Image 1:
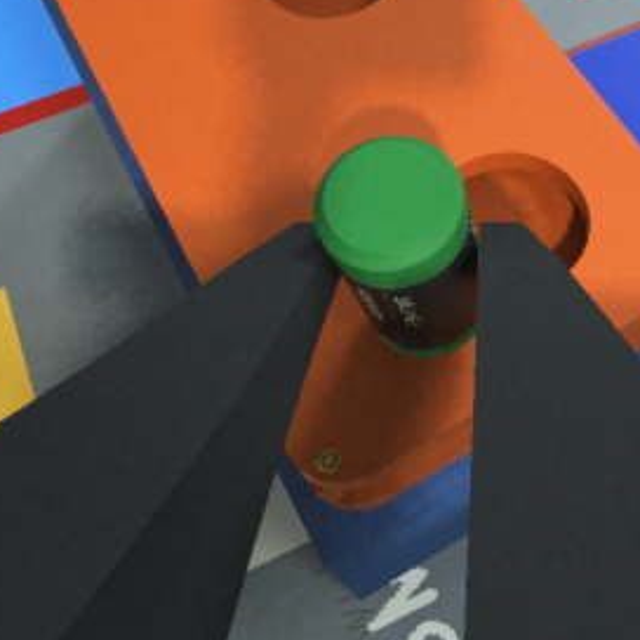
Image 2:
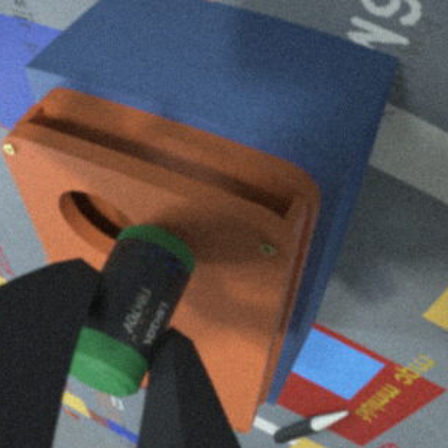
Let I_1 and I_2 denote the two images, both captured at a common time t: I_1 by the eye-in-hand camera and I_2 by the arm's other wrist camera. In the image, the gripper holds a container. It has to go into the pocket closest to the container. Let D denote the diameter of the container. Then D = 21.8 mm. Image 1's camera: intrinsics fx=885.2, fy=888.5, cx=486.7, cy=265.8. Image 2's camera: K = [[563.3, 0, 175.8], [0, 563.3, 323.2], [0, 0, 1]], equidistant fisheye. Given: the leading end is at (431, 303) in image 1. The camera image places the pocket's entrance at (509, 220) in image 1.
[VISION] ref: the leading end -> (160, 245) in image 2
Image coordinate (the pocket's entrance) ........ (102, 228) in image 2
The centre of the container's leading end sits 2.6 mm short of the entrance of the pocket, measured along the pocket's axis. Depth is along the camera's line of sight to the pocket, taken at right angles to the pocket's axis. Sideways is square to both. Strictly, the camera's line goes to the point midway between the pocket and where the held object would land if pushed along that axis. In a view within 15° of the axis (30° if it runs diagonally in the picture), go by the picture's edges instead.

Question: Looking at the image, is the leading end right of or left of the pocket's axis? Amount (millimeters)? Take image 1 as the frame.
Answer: 15.1 mm left
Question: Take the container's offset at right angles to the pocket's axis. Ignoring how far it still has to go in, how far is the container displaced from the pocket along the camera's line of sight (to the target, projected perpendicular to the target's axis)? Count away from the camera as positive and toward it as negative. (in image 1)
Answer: -18.4 mm
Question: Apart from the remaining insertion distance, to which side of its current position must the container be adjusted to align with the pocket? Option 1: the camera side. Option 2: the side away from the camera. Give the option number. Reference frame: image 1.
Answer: 2
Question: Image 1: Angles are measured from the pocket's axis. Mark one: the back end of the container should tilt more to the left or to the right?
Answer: right
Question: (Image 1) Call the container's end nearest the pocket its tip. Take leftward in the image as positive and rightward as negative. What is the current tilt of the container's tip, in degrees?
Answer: -6°
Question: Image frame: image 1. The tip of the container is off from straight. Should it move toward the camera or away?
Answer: toward
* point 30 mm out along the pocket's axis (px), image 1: (513, 128)
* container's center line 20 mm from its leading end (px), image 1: (411, 257)
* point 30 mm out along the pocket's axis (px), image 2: (45, 308)
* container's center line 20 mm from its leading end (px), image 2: (129, 307)
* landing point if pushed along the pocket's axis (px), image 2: (165, 238)
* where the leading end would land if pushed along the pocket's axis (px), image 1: (432, 309)
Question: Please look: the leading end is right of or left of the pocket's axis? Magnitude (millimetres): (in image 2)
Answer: 16.2 mm right
